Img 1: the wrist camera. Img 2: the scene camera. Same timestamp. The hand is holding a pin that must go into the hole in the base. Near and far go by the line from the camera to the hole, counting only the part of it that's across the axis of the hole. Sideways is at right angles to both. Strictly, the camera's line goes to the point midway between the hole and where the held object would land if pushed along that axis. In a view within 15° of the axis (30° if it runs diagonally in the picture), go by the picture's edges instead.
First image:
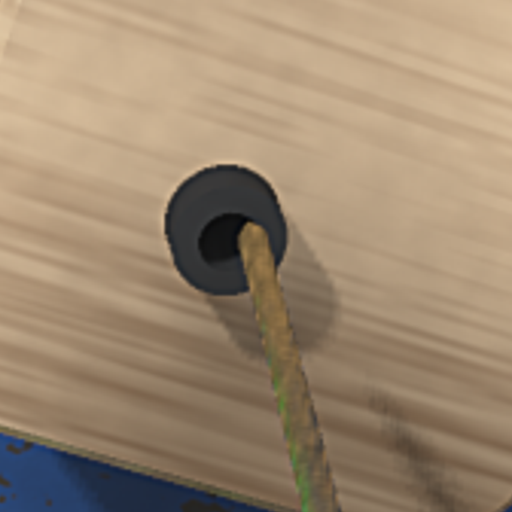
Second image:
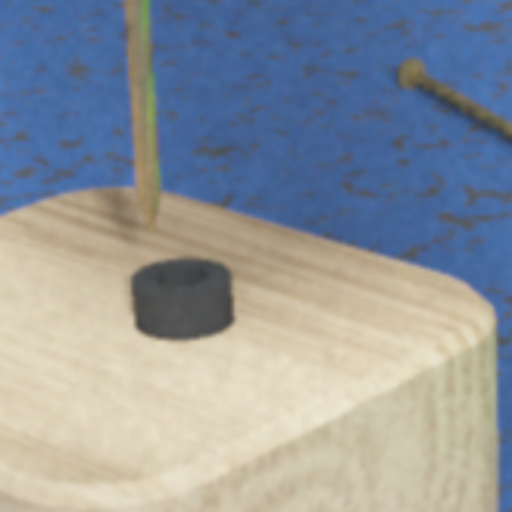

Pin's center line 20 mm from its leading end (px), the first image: (274, 325)
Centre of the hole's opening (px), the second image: (181, 276)
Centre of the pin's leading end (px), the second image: (151, 229)
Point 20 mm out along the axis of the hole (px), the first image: (265, 353)
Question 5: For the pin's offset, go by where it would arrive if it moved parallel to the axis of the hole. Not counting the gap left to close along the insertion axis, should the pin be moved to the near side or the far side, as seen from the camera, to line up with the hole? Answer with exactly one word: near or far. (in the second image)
far
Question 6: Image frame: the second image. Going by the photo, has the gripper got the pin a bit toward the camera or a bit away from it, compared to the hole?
A bit toward the camera, 3.4 mm.
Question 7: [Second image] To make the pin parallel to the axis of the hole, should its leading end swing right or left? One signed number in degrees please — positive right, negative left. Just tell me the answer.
1
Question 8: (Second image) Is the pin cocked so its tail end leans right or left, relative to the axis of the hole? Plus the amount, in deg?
1° right
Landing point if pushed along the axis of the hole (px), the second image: (157, 292)
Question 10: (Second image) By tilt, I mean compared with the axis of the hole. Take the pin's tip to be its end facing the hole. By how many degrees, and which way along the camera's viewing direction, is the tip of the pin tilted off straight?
4° away from the camera
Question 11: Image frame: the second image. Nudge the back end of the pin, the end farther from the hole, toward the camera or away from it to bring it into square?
Away from it
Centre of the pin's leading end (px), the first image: (249, 224)
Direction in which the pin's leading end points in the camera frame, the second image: [-0.01, 0.83, 0.56]
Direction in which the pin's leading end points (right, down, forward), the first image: [0.04, -0.54, 0.84]
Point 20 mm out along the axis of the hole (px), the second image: (163, 67)
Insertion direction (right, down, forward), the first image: [-0.02, -0.58, 0.81]
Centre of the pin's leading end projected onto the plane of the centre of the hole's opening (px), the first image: (238, 193)
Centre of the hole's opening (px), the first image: (229, 242)
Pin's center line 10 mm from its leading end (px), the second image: (144, 125)
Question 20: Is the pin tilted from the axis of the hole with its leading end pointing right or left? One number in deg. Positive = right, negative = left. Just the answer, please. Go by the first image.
2
